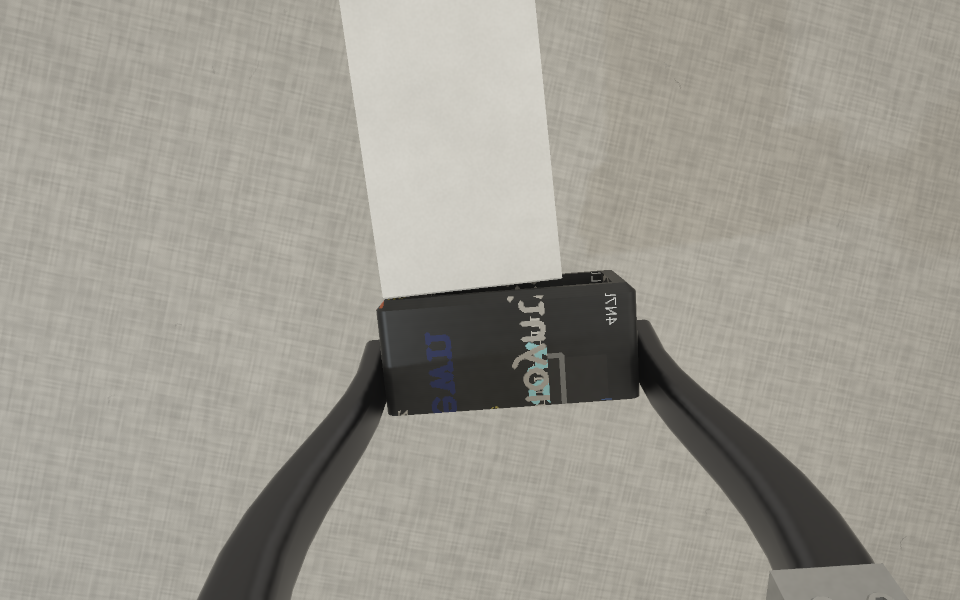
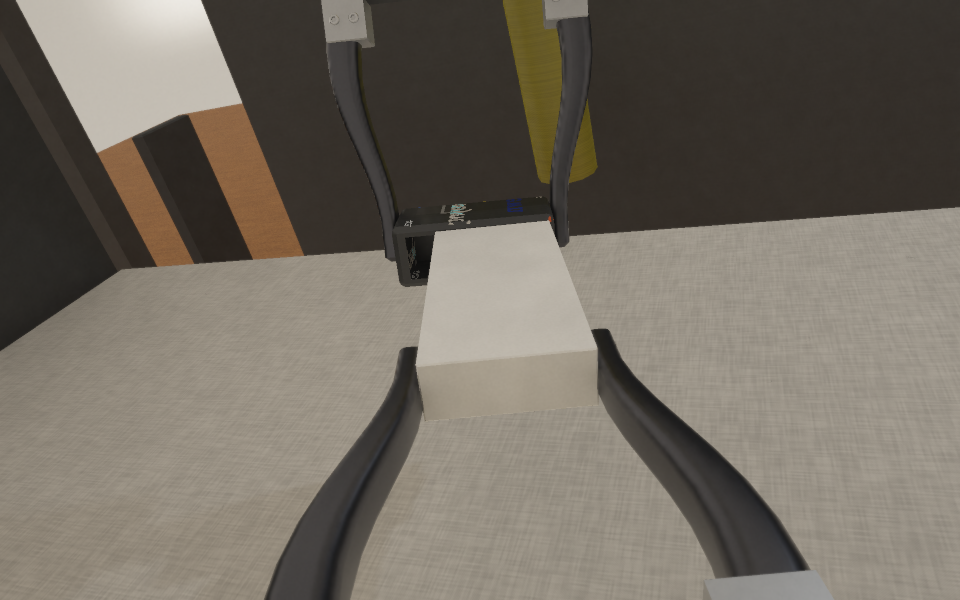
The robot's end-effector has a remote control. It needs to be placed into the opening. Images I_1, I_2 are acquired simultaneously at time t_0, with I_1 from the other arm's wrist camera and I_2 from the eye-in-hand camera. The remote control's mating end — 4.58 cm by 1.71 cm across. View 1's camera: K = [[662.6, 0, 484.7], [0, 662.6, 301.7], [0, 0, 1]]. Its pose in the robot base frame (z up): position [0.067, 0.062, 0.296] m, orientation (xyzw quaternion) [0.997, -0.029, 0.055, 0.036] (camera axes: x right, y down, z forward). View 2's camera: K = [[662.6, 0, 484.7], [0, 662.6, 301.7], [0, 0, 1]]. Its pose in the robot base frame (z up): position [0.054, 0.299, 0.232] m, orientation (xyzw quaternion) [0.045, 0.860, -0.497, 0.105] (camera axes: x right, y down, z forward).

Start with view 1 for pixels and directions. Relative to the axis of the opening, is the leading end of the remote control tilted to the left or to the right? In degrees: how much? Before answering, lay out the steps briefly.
Leading end at (473, 284)
50 mm back along its center line: (449, 90)
If it were straight, that would be at (456, 88)
The difference has a component of 7.5 px to the left
At about 3.96 px/mm, that's 7.5 / 3.96 = 1.9 mm
Its back end leans asin(1.9 / 50) = 2° that way, so its leading end points to the right
Answer: 2° right
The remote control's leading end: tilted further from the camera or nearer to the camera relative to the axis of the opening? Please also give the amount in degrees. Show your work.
Leading end at (473, 284)
50 mm back along its center line: (449, 90)
If it were straight, that would be at (456, 88)
The difference has a component of 0.4 px further from the camera
At about 0.53 px/mm, that's 0.4 / 0.53 = 0.8 mm
Its back end leans asin(0.8 / 50) = 1° that way, so its leading end points nearer to the camera
Answer: 1° nearer
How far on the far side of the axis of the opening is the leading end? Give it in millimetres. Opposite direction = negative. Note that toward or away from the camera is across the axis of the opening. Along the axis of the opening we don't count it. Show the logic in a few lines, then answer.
View 1: leading end at (473, 284), opening at (518, 283)
View 2: leading end at (493, 245), opening at (464, 253)
Let g be the gap along the axis, d the offset away from view 1's camera, and s the offset to the right in view 1
s ≈ -12.2 mm
In view 1 it looks 0.6 mm out along the axis: 0.99 g + 0.17 d + 0.01 s = 0.6
In view 2 it looks -4.8 mm out along the axis: 0.33 g + 0.92 d + 0.22 s = -4.8
Solving: g = 1.2 mm, d = -2.7 mm
Answer: -2.7
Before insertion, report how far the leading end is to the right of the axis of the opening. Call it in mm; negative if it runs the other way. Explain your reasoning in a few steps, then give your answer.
Leading end at (473, 284), opening at (518, 283)
Gap along the axis ≈ 1.1 mm
Pushed straight in, it lands at (473, 288)
Its miss has a component of 45.5 px to the left
Scale that way ≈ 3.73 px/mm
Offset = 45.5 / 3.73 = 12.2 mm
Answer: -12.2
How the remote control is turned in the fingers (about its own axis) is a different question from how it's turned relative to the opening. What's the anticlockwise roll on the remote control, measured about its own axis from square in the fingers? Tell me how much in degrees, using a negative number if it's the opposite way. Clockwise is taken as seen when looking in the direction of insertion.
0
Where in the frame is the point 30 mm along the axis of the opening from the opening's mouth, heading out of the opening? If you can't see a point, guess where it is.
(510, 170)
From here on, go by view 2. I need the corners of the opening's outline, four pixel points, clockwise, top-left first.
(404, 237), (520, 227), (523, 270), (411, 279)
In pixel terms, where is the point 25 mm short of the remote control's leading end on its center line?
(496, 267)
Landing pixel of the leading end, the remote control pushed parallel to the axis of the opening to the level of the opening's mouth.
(493, 245)
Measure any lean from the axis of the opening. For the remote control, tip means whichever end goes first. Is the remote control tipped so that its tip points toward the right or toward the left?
Its tip points toward the left.
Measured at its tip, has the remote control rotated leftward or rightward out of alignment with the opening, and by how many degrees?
Leftward, 2°
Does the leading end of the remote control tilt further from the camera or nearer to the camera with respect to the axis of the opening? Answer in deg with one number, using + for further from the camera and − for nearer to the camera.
-1
